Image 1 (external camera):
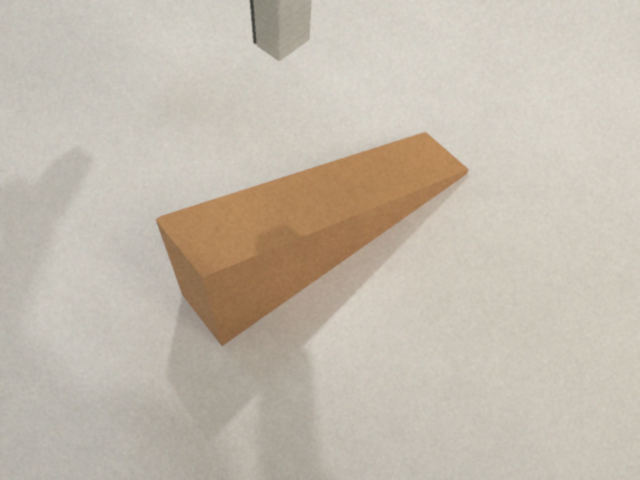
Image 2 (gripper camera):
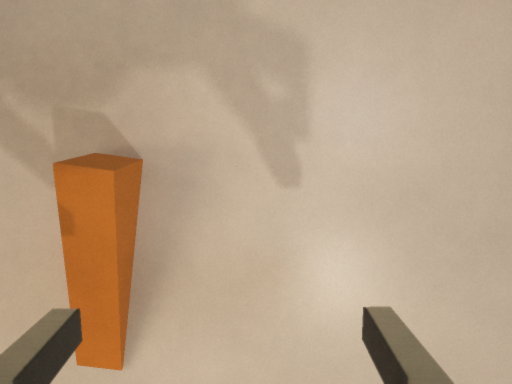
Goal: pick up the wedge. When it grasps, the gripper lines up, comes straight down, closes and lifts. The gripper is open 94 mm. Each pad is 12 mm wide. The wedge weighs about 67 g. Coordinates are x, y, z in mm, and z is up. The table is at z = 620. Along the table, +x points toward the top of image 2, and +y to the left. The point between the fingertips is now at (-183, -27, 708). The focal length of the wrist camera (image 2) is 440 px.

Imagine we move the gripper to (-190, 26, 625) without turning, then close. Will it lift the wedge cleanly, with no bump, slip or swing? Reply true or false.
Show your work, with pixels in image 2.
Open fingertips: (39, 263) and (220, 263)
Their height above the table: 5 mm
Way in: clear.
The fingers overlap it by 25 mm from their tips.
Width at the pads: 24 mm
Once gripped, the pads press on it head-on.
Weight: about 67 g
Center of mass: (102, 242), 15 mm horizontally from the middle of where it's gripped
The pads can hold that.
Answer: true
